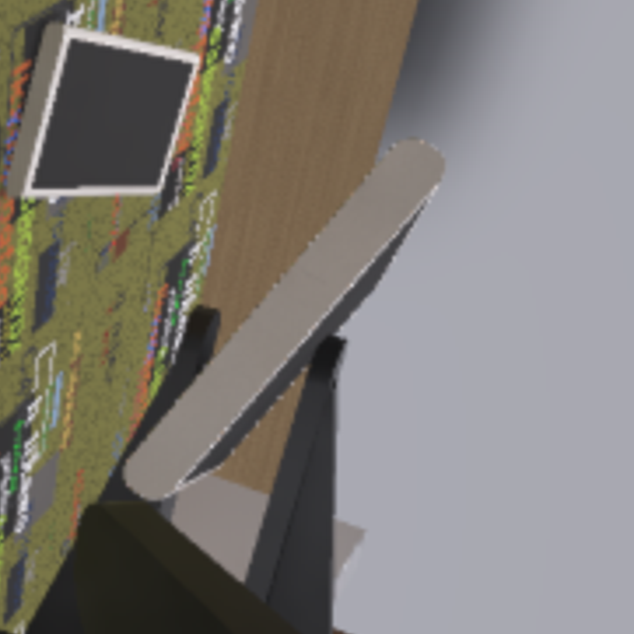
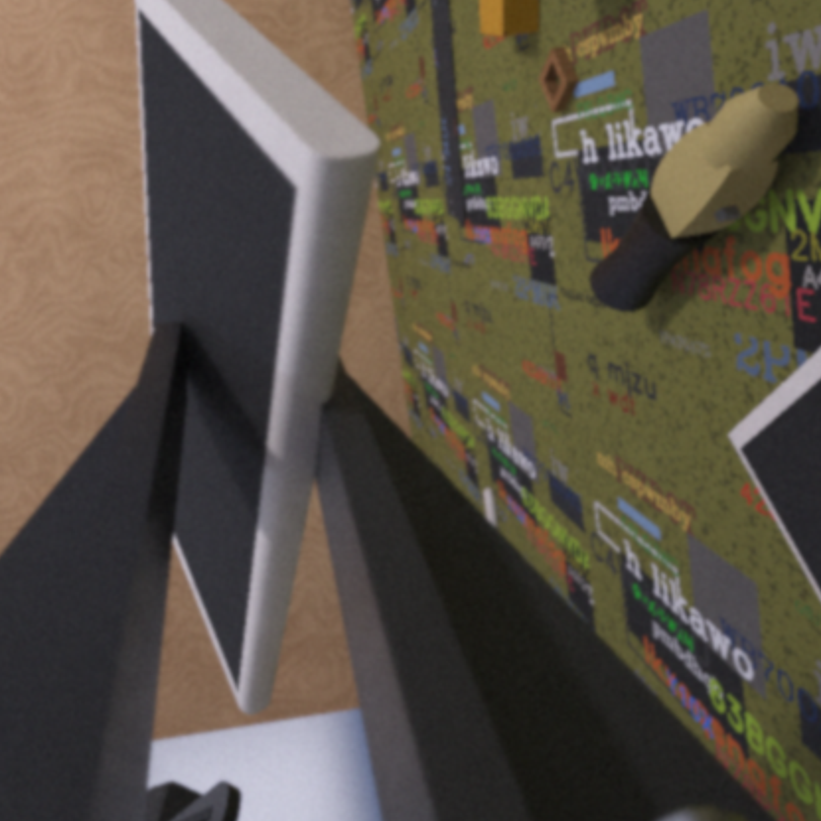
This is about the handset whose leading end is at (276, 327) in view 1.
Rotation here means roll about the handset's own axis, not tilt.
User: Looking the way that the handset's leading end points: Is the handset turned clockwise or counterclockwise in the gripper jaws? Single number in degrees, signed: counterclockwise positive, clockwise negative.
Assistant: +22
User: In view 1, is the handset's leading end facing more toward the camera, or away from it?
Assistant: Toward
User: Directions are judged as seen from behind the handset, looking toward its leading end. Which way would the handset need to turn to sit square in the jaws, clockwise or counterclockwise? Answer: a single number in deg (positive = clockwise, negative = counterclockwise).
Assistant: +22
